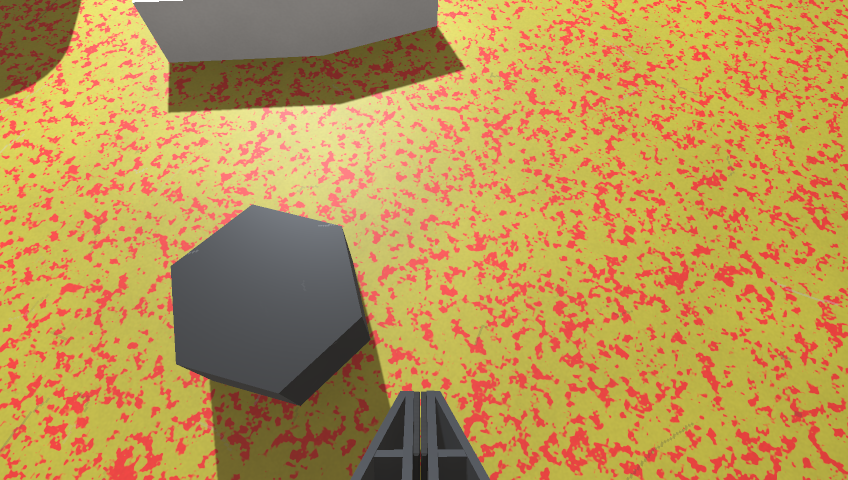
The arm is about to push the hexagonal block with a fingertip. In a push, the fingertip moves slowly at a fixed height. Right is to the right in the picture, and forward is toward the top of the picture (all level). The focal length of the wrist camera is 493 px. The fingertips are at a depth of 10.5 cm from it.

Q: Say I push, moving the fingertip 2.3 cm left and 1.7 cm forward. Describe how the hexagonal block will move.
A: It slides along with almost no turn.
